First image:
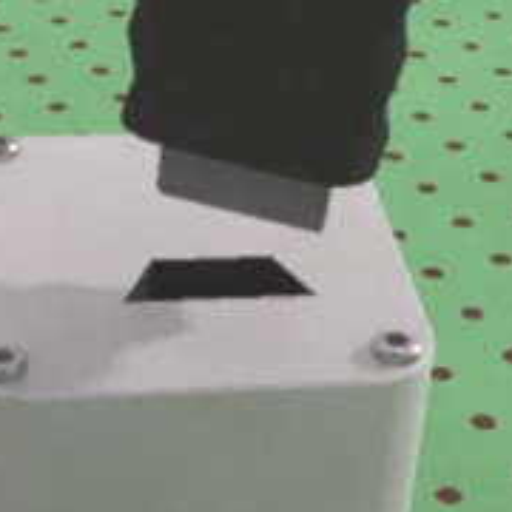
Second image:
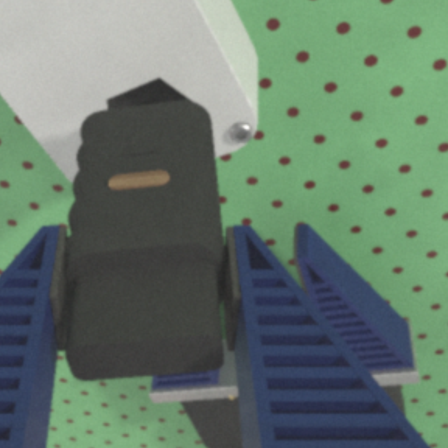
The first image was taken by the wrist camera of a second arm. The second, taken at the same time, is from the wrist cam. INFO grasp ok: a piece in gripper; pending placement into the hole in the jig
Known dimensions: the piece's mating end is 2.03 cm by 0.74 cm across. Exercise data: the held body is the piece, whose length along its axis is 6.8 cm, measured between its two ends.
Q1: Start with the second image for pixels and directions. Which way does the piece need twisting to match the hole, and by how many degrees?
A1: Counterclockwise, 21°

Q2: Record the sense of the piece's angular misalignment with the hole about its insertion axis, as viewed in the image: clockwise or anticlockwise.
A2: clockwise

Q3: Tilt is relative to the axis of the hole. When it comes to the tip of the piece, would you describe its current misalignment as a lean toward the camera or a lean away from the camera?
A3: Away

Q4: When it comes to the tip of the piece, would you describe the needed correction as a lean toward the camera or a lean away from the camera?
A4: Toward

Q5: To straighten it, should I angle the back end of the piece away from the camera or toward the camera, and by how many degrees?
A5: Away from the camera, 3 degrees

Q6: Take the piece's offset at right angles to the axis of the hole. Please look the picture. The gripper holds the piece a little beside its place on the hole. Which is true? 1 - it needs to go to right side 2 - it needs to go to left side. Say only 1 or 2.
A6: 2

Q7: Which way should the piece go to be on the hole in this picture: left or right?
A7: left

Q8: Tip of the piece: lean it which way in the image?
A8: Right

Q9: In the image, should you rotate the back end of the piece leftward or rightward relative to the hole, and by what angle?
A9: Leftward, 5°

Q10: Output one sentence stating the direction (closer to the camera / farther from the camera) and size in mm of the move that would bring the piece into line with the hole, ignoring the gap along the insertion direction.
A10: Move it 2.3 mm farther from the camera.

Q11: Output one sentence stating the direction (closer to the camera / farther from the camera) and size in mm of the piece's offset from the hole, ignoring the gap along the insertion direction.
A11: The piece is 2.3 mm closer to the camera.

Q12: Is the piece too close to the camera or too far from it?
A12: Too close
